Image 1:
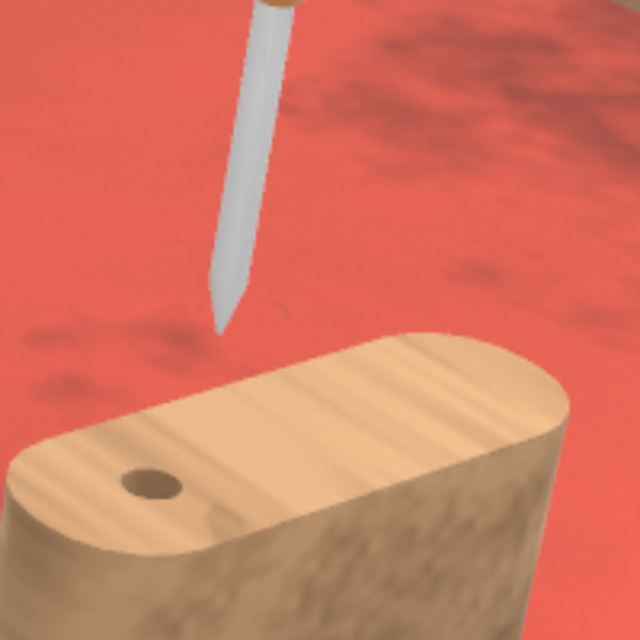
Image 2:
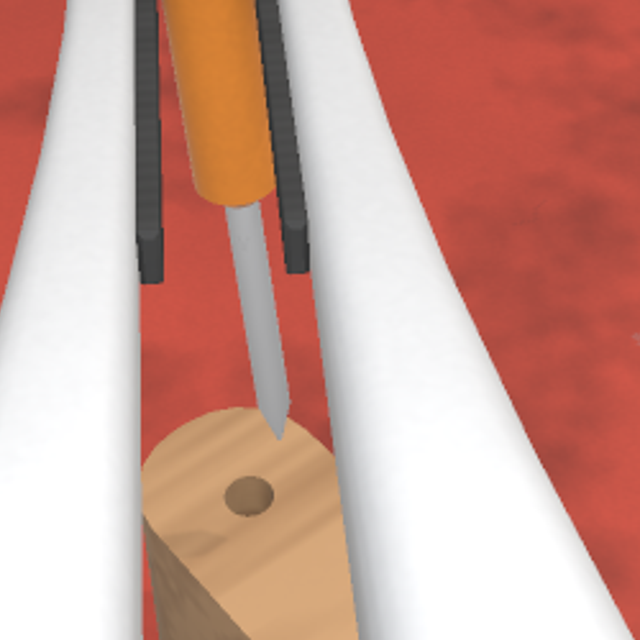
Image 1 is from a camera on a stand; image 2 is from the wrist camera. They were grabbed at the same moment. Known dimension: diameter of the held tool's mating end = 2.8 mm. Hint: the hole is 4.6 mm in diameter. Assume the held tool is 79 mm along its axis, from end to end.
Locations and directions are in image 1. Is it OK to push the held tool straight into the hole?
Not yet. Swing the held tool's top 3 deg away from the camera, pivoting on its tip. Move the held tool 0.3 cm left and 0.4 cm toward the camera. Then push it straight in.
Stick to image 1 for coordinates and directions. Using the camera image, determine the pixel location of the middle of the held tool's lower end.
(219, 332)
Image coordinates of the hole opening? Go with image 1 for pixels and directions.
(151, 484)
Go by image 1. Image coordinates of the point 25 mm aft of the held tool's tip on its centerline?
(272, 21)
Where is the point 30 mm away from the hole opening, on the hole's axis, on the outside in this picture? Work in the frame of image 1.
(209, 109)
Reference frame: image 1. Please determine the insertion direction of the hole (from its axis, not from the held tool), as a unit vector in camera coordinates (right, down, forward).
[-0.15, 0.86, 0.50]
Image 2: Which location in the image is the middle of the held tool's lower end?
(279, 438)
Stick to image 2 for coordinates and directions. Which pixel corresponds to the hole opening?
(249, 496)
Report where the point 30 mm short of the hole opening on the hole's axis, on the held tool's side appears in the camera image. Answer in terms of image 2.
(222, 240)
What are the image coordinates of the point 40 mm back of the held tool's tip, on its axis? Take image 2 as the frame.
(218, 58)
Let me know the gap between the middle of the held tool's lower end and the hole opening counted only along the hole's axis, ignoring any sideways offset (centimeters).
1.1 cm
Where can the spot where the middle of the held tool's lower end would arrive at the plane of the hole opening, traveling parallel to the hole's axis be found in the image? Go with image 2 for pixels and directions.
(287, 528)
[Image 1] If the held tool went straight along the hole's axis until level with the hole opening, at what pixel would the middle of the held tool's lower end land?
(198, 464)
